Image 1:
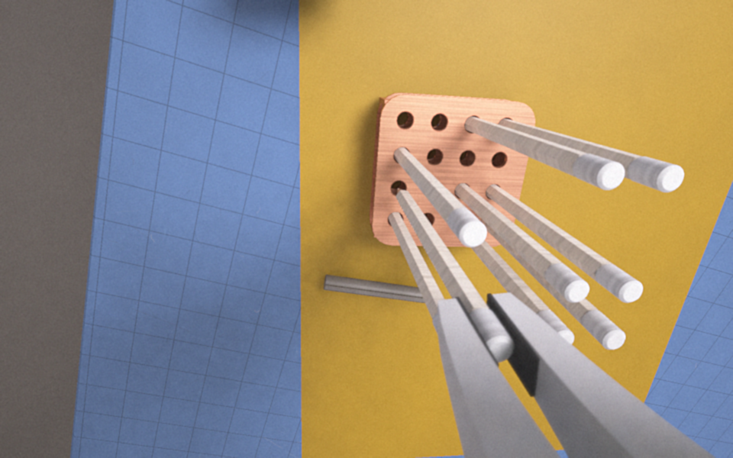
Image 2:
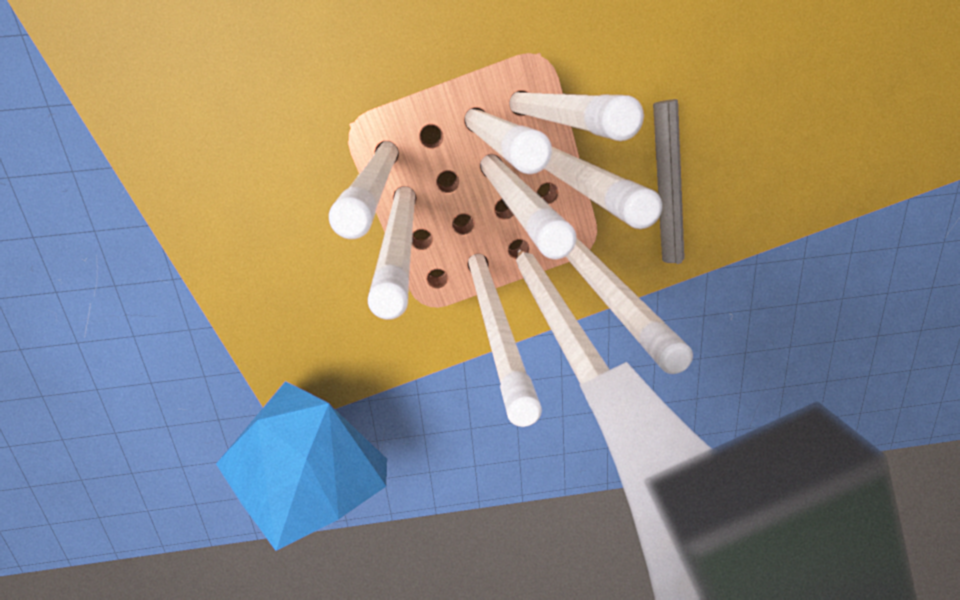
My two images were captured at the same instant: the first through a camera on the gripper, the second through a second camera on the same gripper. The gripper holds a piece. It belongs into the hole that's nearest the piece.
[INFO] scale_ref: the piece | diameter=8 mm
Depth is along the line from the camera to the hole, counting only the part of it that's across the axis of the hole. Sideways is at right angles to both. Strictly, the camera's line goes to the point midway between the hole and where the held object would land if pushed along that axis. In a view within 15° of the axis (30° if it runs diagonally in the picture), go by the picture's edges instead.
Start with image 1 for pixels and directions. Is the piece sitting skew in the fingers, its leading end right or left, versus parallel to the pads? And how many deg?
0°

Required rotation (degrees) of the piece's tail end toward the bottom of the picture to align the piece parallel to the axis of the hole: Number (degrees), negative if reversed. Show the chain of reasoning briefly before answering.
Leading end at [398, 189]
50 mm back along its center line: [418, 220]
If it were straight, that would be at [418, 220]
The difference has a component of 0.0 px toward the top of the picture
At about 2.13 px/mm, that's 0.0 / 2.13 = 0.0 mm
Its tail end leans asin(0.0 / 50) = 0° that way
Answer: 0

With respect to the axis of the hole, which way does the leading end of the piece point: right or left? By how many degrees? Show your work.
Leading end at [398, 189]
50 mm back along its center line: [418, 220]
If it were straight, that would be at [418, 220]
The difference has a component of 0.0 px left
At about 2.24 px/mm, that's 0.0 / 2.24 = 0.0 mm
Its tail end leans asin(0.0 / 50) = 0° that way
Answer: 0°

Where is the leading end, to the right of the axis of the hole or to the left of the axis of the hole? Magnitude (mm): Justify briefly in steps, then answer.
Leading end at [398, 189], hole at [398, 188]
Gap along the axis ≈ 1.3 mm
Pushed straight in, it lands at [397, 188]
Its miss has a component of 0.8 px left
Scale that way ≈ 1.78 px/mm
Offset = 0.8 / 1.78 = 0.4 mm
Answer: left, 0.4 mm
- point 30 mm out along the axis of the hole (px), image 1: [409, 205]
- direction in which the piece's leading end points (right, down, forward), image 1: [-0.10, -0.37, 0.92]
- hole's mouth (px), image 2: [518, 249]
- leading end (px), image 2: [519, 251]
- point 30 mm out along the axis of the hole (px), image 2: [532, 272]
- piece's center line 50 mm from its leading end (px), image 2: [544, 293]
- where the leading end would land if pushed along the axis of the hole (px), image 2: [519, 250]
